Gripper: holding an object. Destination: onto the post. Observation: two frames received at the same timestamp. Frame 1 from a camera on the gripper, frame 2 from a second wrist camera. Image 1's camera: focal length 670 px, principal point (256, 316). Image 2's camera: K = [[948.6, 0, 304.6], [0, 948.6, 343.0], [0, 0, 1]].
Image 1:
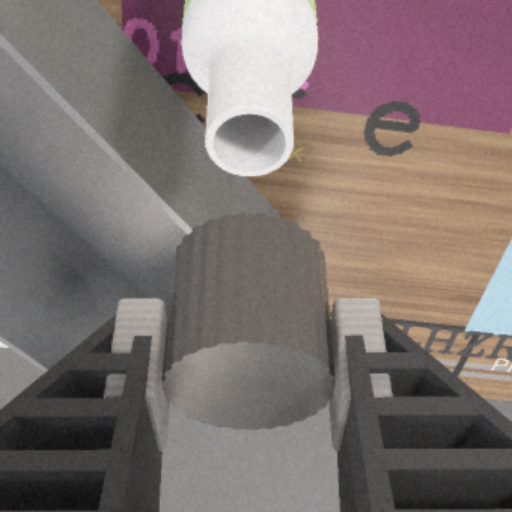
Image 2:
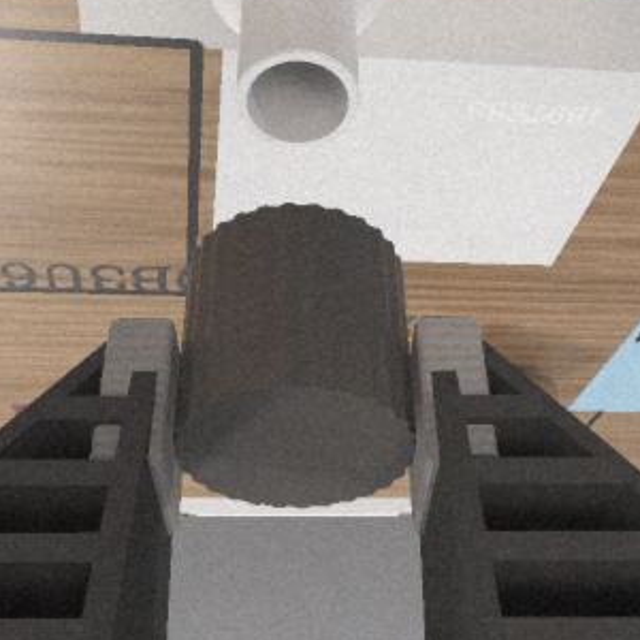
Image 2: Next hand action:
It's lined up and straight, so guide it straight on.
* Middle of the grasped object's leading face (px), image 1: (249, 266)
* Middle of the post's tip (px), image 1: (249, 144)
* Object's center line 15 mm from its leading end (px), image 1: (249, 349)
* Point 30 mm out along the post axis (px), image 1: (248, 276)
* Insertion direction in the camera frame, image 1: [0.00, -0.81, 0.59]
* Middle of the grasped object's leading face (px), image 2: (296, 278)
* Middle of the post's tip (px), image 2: (297, 103)
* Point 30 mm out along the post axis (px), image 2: (296, 287)
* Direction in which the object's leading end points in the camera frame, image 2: [0.00, -0.81, 0.59]
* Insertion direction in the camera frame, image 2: [0.00, -0.80, 0.60]
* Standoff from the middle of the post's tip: 28.5 mm
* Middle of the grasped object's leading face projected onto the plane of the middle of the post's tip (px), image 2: (297, 105)
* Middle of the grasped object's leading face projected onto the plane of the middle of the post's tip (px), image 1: (249, 142)
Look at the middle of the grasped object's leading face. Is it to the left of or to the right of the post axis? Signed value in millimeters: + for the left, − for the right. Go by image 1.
-0.1
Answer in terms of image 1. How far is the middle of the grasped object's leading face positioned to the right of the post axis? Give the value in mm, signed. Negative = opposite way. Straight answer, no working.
0.1
